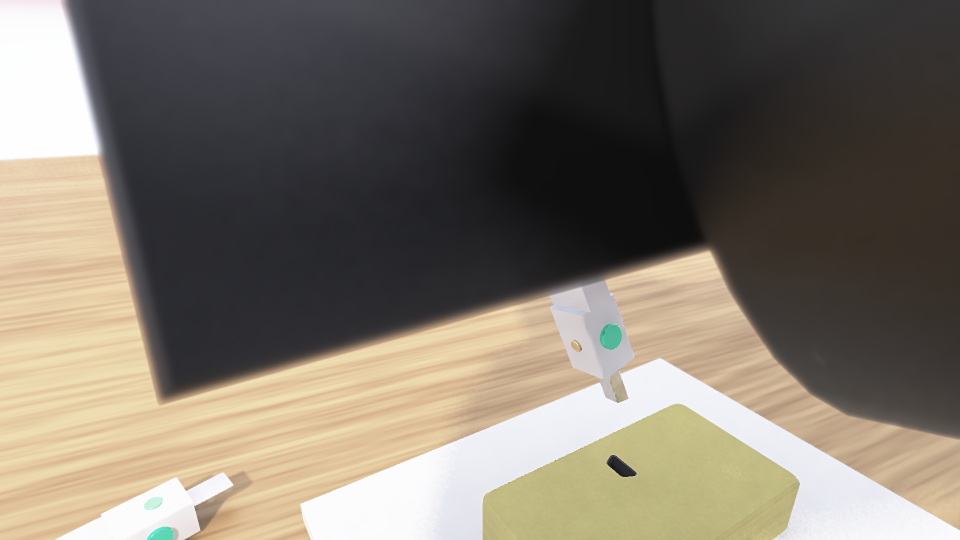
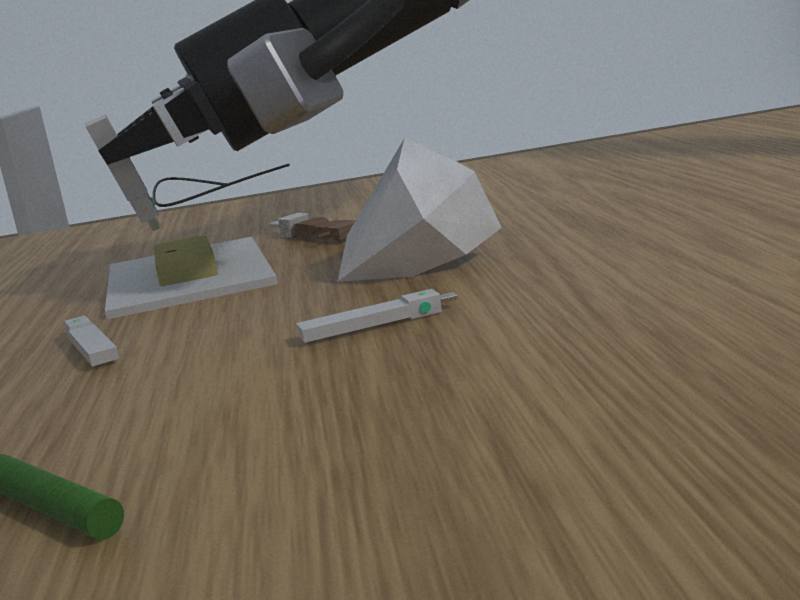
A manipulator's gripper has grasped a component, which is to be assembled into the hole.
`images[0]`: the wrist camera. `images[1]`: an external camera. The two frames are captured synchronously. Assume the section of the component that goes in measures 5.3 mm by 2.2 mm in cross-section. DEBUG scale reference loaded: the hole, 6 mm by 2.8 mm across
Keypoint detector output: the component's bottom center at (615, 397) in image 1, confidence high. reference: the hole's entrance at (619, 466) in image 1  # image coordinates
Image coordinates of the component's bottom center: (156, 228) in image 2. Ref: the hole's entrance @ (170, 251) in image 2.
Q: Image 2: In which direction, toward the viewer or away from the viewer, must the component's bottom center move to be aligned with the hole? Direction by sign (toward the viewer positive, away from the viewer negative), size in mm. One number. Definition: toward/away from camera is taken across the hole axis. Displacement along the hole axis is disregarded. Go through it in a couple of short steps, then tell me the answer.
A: Image 2: bottom at (156, 228), hole at (170, 251)
Image 1: bottom at (615, 397), hole at (619, 466)
Let g be the gap along the axis, d the offset away from image 2's camera, and s the offset to the right in image 2
s ≈ -4.5 mm
In image 2 it looks 12.7 mm out along the axis: 0.98 g + 0.2 d = 12.7
In image 1 it looks -2.5 mm across the axis (right is positive): 0.63 d + 0.78 s = -2.5
Solving: g = 12.6 mm, d = 1.6 mm
So: 1.6
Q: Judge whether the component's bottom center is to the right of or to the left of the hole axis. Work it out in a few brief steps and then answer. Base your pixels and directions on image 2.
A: Bottom at (156, 228), hole at (170, 251)
Gap along the axis ≈ 12.6 mm
Pushed straight in, it lands at (161, 252)
Its miss has a component of 8.9 px to the left
Scale that way ≈ 1.97 px/mm
Offset = 8.9 / 1.97 = 4.5 mm
So: left
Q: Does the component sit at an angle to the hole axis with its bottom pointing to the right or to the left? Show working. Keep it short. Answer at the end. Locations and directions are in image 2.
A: Bottom at (156, 228)
50 mm back along its center line: (110, 146)
If it were straight, that would be at (135, 132)
The difference has a component of 26.9 px to the left
At about 2.09 px/mm, that's 26.9 / 2.09 = 12.9 mm
Its top leans asin(12.9 / 50) = 15° that way, so its bottom points to the right
So: right
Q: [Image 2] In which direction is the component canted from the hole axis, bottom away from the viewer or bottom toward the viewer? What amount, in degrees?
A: 17 deg away
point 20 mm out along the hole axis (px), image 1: (631, 378)
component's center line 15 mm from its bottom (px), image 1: (591, 330)
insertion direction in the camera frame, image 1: [-0.01, 0.92, 0.38]
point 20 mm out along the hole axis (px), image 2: (162, 213)
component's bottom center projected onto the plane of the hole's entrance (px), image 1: (609, 449)
